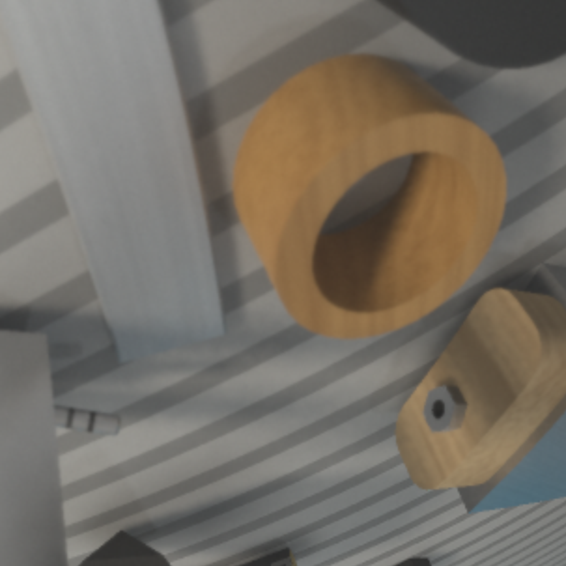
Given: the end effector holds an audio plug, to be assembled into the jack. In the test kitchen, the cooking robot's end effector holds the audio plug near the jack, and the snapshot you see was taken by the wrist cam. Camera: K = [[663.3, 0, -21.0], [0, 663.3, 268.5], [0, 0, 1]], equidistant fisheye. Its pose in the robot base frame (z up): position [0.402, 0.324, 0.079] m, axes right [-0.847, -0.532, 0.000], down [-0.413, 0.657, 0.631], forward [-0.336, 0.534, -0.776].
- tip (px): (119, 426)
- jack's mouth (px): (438, 409)
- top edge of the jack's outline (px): (438, 399)
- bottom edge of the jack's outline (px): (438, 419)
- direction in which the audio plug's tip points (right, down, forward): [0.97, 0.15, -0.17]
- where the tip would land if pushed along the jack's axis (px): (427, 429)
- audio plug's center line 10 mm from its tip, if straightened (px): (60, 422)
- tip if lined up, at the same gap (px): (127, 401)
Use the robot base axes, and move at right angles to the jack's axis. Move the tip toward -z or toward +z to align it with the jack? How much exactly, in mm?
-z, 1 mm
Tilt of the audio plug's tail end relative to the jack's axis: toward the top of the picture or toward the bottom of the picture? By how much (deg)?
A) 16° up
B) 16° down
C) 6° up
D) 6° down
C
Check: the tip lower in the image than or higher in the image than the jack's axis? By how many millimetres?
lower, 4 mm
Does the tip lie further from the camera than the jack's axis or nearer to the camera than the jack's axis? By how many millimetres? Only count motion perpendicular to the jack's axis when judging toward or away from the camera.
further, 3 mm
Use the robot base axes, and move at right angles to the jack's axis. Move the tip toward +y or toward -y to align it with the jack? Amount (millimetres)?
-y, 5 mm
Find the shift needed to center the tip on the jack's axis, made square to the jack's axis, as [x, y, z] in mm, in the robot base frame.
[2.1, -4.6, -1.1]
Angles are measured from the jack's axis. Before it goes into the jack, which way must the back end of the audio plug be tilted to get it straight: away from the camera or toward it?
The back end must be tilted 14° toward the camera.
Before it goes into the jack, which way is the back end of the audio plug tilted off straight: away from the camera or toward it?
The back end is tilted 14° away from the camera.
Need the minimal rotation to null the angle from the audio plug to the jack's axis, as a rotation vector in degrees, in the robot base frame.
[5, -12, -7]
